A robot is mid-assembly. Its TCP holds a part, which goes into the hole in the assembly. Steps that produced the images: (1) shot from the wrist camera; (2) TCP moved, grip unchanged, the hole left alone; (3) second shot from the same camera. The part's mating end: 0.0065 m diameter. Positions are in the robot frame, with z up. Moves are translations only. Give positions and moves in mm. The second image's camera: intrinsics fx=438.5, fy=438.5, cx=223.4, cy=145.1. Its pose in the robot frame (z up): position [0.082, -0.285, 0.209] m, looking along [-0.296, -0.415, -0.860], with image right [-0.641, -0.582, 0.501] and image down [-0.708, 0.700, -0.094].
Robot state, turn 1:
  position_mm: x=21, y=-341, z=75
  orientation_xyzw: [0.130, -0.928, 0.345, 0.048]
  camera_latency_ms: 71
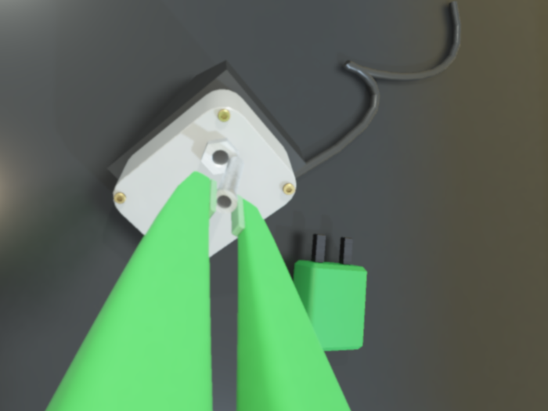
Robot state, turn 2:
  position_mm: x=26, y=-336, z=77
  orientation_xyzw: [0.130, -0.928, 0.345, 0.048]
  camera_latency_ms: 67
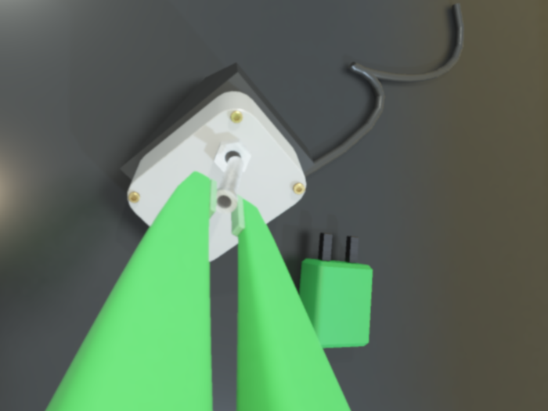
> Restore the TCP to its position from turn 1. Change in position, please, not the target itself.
x=-5, y=-5, z=-2
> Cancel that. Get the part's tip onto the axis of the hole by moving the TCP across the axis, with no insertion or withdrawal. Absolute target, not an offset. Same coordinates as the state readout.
x=27, y=-335, z=76
